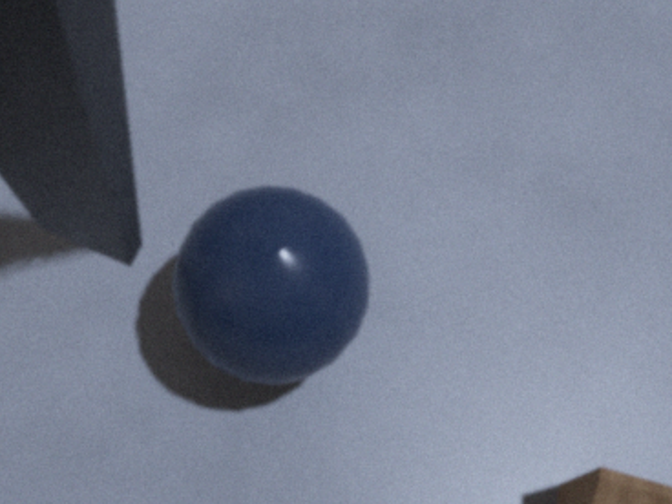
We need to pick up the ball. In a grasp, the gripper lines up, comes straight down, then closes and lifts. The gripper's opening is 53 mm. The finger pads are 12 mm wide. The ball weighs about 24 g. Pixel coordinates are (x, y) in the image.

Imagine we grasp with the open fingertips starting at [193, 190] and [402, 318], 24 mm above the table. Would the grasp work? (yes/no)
yes
